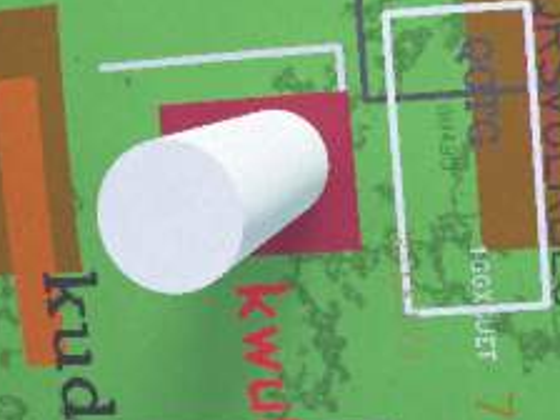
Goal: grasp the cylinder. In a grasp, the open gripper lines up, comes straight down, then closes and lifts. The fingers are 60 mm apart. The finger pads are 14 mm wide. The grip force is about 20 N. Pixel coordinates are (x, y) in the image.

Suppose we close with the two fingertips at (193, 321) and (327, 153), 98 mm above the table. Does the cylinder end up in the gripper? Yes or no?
No
